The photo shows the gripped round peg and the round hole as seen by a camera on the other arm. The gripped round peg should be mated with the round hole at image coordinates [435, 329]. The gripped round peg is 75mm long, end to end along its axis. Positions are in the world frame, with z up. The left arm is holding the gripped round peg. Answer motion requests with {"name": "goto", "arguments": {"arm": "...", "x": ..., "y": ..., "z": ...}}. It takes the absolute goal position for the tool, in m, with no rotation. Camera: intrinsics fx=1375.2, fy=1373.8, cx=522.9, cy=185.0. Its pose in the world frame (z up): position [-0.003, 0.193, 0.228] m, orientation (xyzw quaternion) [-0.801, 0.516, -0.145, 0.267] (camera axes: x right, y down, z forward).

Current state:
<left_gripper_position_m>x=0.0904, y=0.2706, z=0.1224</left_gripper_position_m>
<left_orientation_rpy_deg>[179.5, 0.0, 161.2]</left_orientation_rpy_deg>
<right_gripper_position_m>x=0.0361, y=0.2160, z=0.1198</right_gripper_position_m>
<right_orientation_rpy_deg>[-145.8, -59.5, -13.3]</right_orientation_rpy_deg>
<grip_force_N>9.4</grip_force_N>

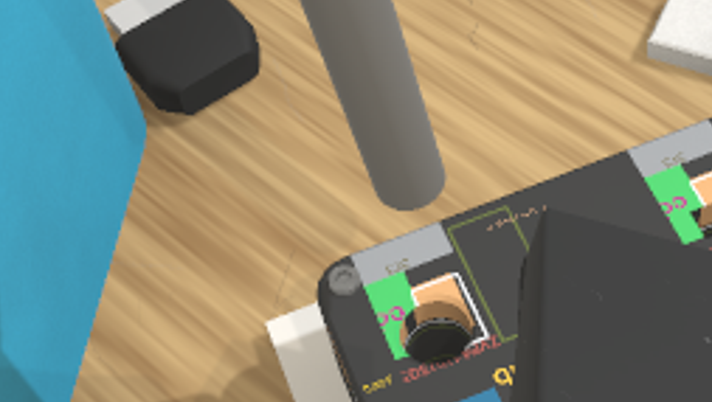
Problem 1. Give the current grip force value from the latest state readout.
9.4 N

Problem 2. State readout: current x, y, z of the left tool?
x=0.0904, y=0.2706, z=0.1224

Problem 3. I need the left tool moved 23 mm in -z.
{"name": "goto", "arguments": {"arm": "left", "x": 0.0904, "y": 0.2706, "z": 0.0994}}

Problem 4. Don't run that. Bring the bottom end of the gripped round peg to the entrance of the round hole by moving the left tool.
{"name": "goto", "arguments": {"arm": "left", "x": 0.0821, "y": 0.2651, "z": 0.0940}}
